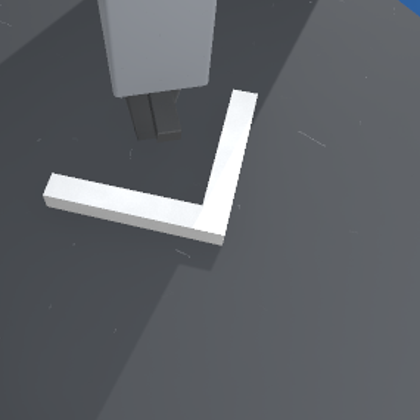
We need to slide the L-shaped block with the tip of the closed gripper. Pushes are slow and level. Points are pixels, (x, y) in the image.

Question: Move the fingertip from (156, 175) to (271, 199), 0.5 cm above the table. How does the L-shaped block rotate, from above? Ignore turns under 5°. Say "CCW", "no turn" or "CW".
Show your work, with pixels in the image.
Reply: In the image, it goes mostly right.
The center of mass is at (180, 182).
The push's line passes through the center of mass.
Pushing right, through the center of mass, slides it with almost no turn.
Answer: no turn
